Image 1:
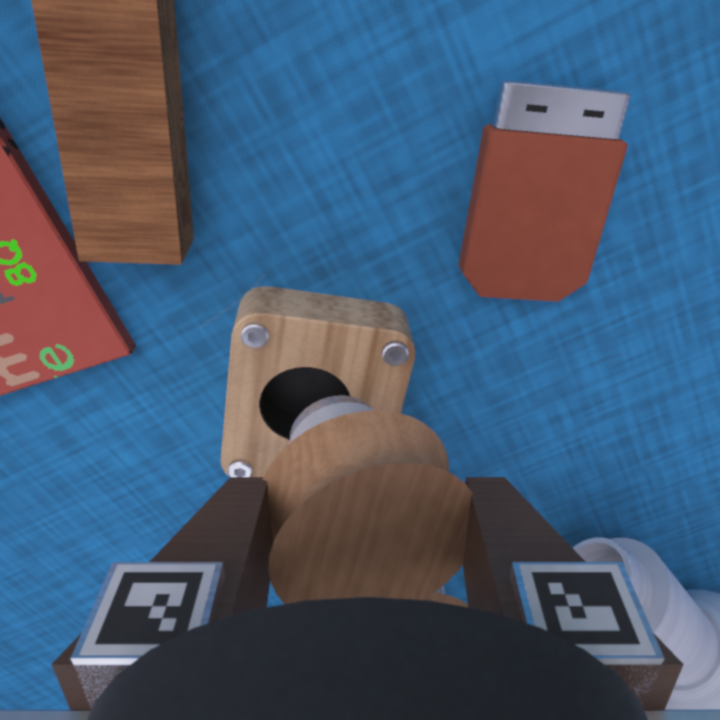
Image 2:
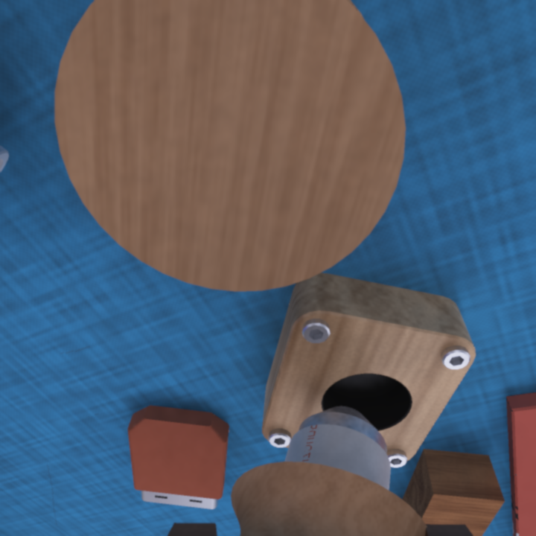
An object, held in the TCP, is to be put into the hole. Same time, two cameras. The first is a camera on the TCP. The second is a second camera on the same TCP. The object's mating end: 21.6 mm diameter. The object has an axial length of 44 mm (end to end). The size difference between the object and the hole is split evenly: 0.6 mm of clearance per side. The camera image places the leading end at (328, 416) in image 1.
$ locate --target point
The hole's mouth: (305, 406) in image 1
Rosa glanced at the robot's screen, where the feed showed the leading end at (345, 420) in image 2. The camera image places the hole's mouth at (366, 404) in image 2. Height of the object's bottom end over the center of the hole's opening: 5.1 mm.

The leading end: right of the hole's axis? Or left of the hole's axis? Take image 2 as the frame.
Left

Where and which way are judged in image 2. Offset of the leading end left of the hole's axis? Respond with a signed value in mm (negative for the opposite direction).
5.7

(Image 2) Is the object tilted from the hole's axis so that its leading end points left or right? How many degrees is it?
12° right

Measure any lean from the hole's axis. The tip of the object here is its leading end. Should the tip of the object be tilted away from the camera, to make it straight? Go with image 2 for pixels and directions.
No

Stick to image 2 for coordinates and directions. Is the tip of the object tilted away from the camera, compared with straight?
Yes
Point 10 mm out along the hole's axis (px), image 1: (304, 430)
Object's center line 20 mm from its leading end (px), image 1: (348, 468)
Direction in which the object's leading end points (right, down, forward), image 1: [-0.27, -0.50, 0.82]
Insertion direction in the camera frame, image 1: [-0.06, -0.51, 0.86]
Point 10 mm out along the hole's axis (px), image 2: (370, 437)
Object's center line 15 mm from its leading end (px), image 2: (336, 472)
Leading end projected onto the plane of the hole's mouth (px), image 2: (344, 403)
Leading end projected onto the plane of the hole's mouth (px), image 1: (328, 404)
